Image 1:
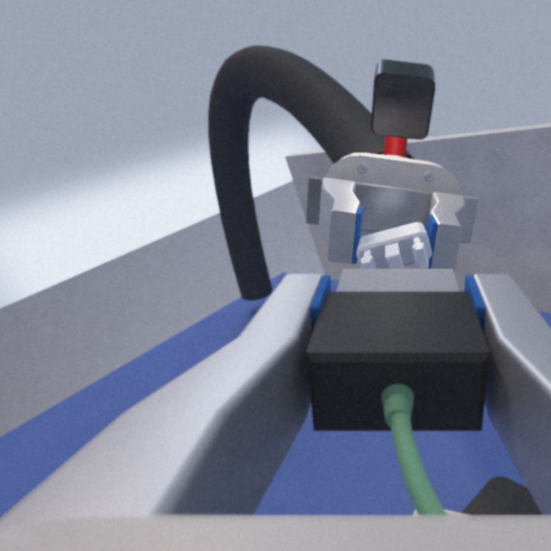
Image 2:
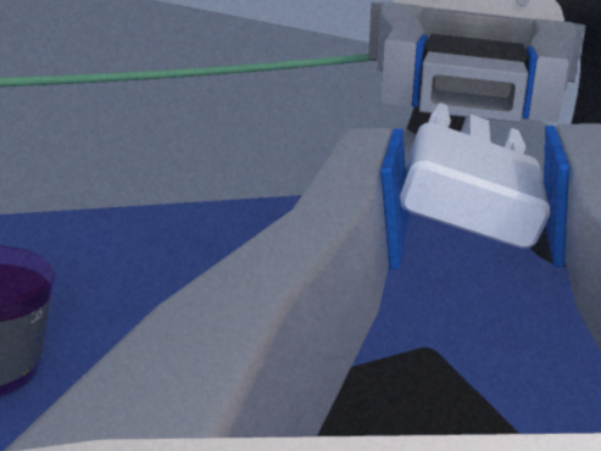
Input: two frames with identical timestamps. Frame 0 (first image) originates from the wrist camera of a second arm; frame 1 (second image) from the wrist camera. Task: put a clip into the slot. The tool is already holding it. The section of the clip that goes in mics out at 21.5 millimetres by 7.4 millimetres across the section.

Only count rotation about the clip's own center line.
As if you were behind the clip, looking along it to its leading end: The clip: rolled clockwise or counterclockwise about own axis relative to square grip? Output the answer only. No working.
Clockwise

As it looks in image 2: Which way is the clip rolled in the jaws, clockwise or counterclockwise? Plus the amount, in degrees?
Clockwise, 22°

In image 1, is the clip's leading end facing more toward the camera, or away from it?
Toward

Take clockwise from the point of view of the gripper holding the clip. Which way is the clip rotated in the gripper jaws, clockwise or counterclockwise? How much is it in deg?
Clockwise, 22°

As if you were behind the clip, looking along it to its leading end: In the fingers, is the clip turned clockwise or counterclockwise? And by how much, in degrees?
Clockwise, 22°
